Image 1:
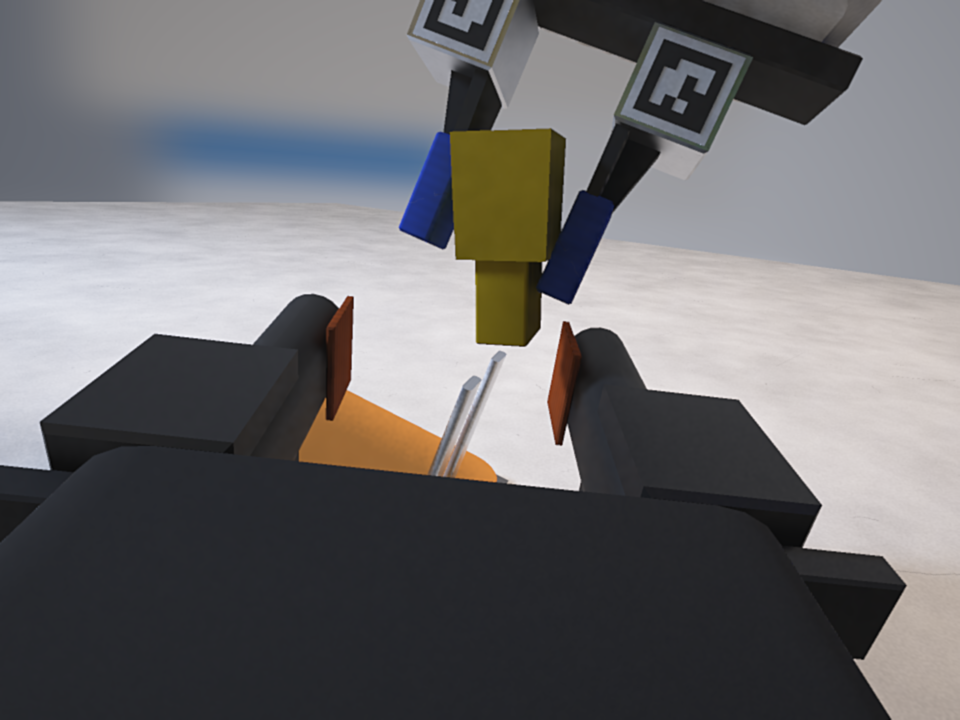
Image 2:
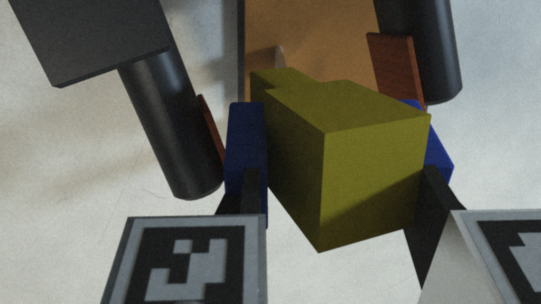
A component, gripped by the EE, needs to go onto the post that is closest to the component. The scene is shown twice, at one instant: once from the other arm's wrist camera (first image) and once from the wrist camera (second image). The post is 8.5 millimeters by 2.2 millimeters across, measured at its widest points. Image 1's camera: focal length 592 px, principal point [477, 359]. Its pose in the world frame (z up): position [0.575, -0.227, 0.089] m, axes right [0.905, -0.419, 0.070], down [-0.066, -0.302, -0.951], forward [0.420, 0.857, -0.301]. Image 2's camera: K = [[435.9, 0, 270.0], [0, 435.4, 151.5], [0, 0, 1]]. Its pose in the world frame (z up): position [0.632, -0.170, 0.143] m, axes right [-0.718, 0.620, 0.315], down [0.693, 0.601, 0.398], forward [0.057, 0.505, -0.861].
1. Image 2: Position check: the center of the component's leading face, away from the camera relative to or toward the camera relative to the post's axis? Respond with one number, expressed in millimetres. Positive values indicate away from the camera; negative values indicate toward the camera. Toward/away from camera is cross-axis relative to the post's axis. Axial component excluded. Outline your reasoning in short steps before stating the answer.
Image 2: leading end at [271, 105], post at [285, 93]
Image 1: leading end at [509, 336], post at [472, 382]
Let g be the gap along the axis, d the offset away from image 2's camera, and s the offset to the right in image 2
s ≈ -3.5 mm
In image 2 it looks 1.9 mm out along the axis: 0.29 g + 0.95 d + 0.05 s = 1.9
In image 1 it looks 11.4 mm out along the axis: 0.92 g + 0.4 d = 11.4
Solving: g = 13.2 mm, d = -1.8 mm
Answer: -1.8

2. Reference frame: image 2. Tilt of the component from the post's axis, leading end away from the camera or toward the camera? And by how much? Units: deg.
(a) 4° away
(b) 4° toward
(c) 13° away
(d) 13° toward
b

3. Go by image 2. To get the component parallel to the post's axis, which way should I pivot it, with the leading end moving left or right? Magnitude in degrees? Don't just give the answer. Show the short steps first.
Leading end at [271, 105]
30 mm back along its center line: [346, 163]
If it were straight, that would be at [276, 166]
The difference has a component of 70.0 px right
At about 6.41 px/mm, that's 70.0 / 6.41 = 10.9 mm
Its rear end leans asin(10.9 / 30) = 21° that way, so its leading end points left
Answer: right, 21°

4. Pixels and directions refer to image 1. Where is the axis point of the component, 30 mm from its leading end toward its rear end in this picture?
[511, 178]

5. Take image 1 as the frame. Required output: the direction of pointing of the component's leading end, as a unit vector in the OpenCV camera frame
[0.01, 0.96, 0.27]

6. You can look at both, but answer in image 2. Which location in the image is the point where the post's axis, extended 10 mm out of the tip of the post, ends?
[287, 106]

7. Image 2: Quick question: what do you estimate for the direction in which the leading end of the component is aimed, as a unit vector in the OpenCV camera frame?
[-0.39, -0.40, 0.83]

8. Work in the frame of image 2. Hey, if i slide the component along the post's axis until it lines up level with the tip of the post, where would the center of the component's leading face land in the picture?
[270, 88]

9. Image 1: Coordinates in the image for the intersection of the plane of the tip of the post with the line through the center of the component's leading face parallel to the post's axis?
[486, 392]
